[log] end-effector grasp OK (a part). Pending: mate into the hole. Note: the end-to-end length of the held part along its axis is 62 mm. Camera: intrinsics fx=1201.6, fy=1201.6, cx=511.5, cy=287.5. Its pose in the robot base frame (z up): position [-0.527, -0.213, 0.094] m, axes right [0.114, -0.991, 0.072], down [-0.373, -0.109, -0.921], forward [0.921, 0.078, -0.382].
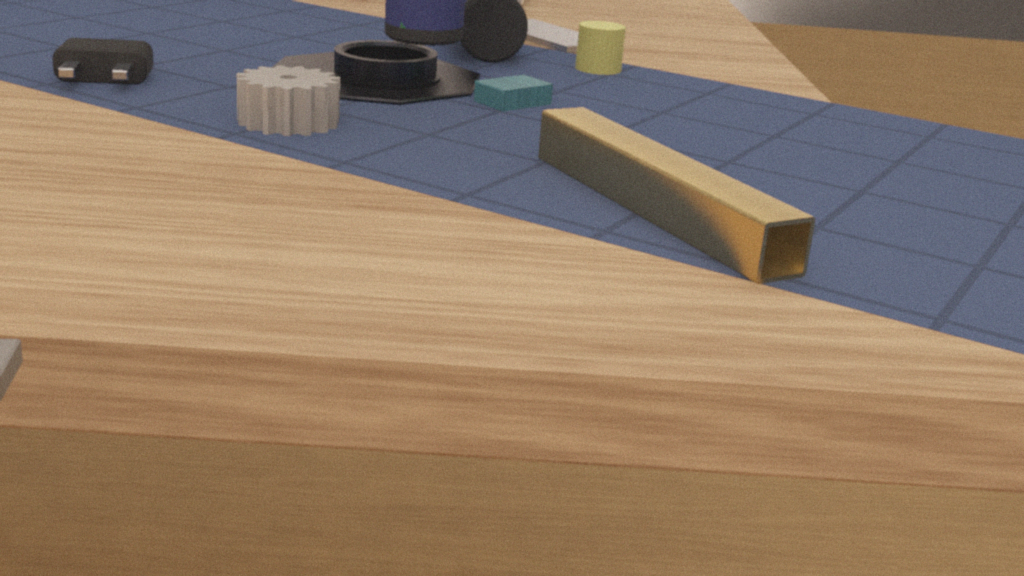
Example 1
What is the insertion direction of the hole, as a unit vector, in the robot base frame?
[0.00, 0.00, -1.00]
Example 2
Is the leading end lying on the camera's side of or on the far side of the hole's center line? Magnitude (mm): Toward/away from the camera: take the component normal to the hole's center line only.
Can't tell exactly from this view: probably between 5 mm to the camera's side and 5 mm to the far side. I'd look again from closer, or from another side.
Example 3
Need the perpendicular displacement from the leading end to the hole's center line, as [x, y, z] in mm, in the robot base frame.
[-4.6, 16.8, 0.0]
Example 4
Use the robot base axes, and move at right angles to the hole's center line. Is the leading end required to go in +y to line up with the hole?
yes
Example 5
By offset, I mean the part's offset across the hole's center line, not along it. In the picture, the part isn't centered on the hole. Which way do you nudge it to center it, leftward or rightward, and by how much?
Leftward, 17 mm
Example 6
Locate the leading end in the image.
(423, 38)
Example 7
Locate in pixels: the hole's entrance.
(386, 50)
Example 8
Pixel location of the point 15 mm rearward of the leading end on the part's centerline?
(424, 6)
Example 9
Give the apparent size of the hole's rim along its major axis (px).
83 px
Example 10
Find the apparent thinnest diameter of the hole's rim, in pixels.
17 px
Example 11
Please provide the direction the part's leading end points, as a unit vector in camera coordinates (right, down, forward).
[-0.07, 0.92, 0.38]
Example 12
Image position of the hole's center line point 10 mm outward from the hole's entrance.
(386, 29)
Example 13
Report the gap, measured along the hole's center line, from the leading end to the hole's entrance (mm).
7 mm
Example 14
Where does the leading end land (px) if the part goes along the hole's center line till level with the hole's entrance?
(422, 52)
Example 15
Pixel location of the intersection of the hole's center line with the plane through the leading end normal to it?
(386, 36)
